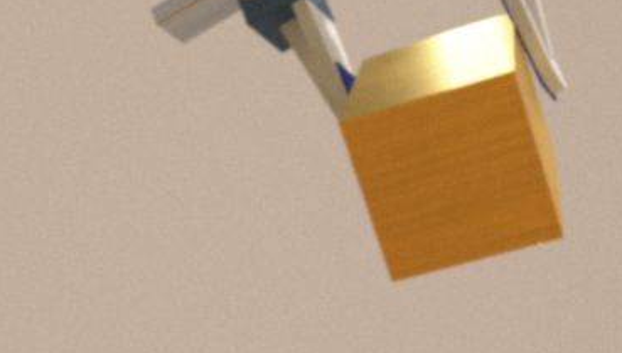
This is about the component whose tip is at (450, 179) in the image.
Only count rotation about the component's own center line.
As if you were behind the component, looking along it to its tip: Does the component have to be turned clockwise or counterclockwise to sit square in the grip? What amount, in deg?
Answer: Clockwise, 12.2 degrees
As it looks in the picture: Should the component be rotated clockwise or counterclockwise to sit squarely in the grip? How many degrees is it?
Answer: Counterclockwise, 12.2 degrees
